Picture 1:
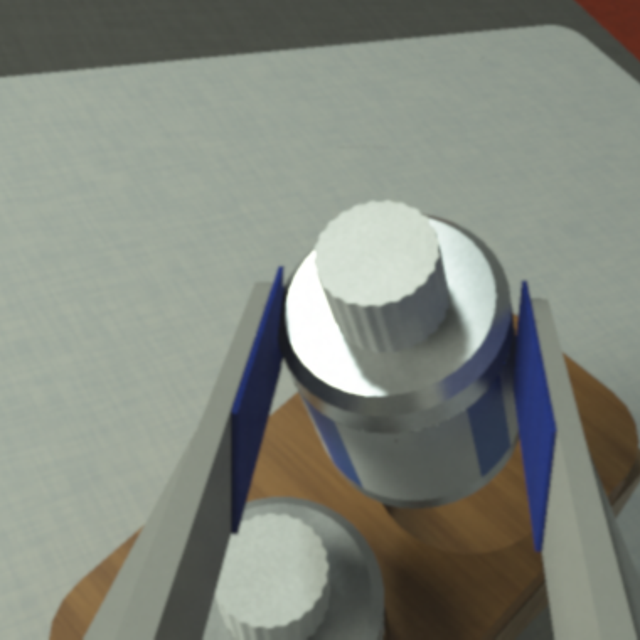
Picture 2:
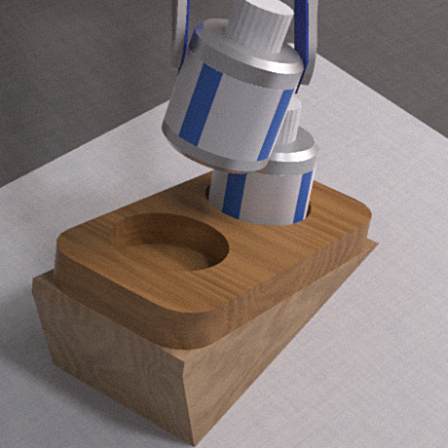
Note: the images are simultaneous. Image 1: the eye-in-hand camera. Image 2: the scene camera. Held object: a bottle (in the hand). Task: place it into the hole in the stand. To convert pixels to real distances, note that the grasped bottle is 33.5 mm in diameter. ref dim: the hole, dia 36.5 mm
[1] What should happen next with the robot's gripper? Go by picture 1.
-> Swing the bottle's back end 10° right, pivoting on its leading end. Shift the bottle 8.5 mm right and 7.1 mm away from the camera. Then guide it straight in.
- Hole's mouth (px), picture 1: (465, 459)
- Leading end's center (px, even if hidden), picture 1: (423, 416)
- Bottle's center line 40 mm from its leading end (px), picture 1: (385, 284)
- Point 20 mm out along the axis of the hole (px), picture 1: (474, 411)
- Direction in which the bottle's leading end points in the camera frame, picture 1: [0.13, 0.59, 0.80]
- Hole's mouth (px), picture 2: (170, 240)
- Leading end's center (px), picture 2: (213, 149)
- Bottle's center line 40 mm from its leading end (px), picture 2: (257, 27)
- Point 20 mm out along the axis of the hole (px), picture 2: (178, 182)
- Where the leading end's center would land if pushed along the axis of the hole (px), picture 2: (199, 234)
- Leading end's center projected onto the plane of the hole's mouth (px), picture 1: (415, 487)
